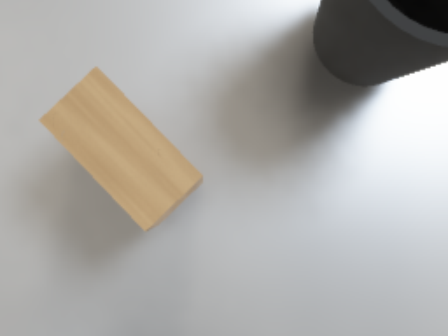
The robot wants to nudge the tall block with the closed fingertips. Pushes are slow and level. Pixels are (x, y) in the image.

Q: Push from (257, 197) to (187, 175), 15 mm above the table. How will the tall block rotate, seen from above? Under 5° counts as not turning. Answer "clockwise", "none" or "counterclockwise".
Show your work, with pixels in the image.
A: In the image, it goes mostly left.
The center of mass is at (131, 155). Projected to the push's height, it's at (136, 158).
The push's line passes through the center of mass.
Pushing left, through the center of mass, slides it with almost no turn.
Answer: none
